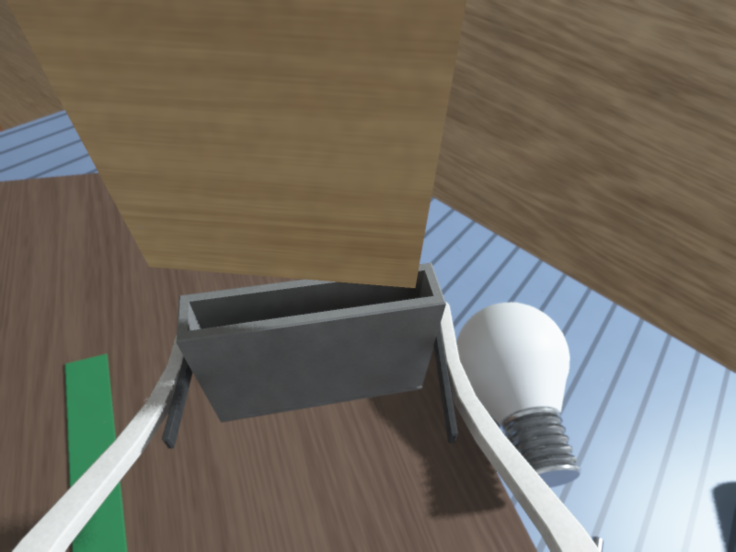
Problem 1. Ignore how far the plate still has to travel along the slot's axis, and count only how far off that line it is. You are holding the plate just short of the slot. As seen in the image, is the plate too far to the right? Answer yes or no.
No
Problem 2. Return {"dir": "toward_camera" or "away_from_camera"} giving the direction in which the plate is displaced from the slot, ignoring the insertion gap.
{"dir": "toward_camera"}
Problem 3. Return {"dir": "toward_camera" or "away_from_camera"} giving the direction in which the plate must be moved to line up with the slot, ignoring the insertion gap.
{"dir": "away_from_camera"}
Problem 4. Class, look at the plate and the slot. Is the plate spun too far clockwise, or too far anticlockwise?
clockwise
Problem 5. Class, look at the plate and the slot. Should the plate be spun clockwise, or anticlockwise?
anticlockwise
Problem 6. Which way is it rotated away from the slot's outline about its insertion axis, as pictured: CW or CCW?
CW
